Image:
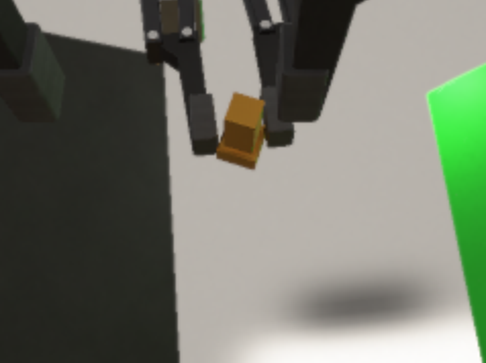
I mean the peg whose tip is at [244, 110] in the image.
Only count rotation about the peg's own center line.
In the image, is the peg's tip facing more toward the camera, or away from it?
Toward
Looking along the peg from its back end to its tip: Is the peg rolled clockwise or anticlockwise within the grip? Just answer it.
Anticlockwise
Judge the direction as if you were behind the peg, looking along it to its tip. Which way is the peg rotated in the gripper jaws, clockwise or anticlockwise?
Anticlockwise
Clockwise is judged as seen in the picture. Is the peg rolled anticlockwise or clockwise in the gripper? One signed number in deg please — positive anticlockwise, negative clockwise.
-25
